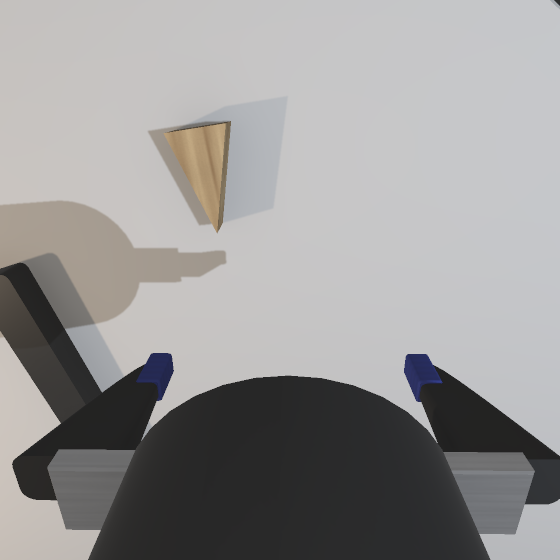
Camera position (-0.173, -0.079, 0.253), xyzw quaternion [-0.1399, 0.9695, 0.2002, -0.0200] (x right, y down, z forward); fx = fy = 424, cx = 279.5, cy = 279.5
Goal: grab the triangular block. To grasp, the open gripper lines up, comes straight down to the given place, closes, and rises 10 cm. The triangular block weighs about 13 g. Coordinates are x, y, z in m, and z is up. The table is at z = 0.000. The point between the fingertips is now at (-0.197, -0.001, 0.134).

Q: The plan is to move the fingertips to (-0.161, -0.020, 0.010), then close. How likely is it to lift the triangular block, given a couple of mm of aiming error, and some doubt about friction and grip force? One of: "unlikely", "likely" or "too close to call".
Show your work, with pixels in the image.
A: Open fingertips: (171, 198) and (305, 197)
Their height above the table: 0.010 m
Way in: clear.
The fingers overlap it by 0.013 m from their tips.
Width at the pads: 0.011 m
Once gripped, the pads press on it about 15° from head-on.
Weight: about 13 g
Center of mass: (206, 162), 0.020 m horizontally from the middle of where it's gripped
The pads can hold that.
Answer: likely
